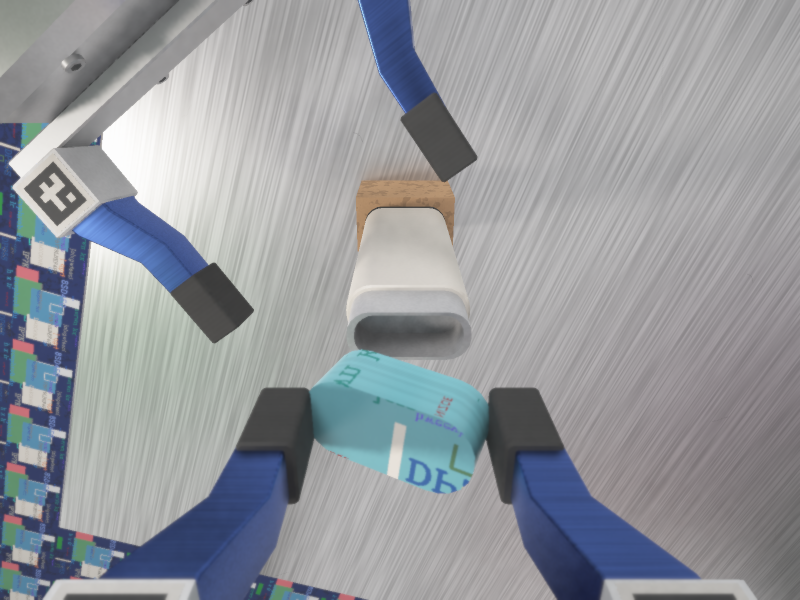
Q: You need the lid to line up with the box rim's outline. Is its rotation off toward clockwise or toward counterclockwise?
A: It's off toward clockwise.
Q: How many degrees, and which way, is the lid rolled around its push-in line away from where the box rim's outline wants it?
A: 7° clockwise.
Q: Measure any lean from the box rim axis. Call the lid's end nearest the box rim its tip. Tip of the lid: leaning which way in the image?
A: Right
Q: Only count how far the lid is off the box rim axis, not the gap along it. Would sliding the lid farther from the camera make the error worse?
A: Yes
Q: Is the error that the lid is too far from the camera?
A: Yes
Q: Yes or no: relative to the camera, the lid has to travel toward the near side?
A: Yes
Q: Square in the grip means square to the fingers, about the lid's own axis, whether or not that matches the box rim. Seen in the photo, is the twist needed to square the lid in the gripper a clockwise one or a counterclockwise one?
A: It's a counterclockwise twist.
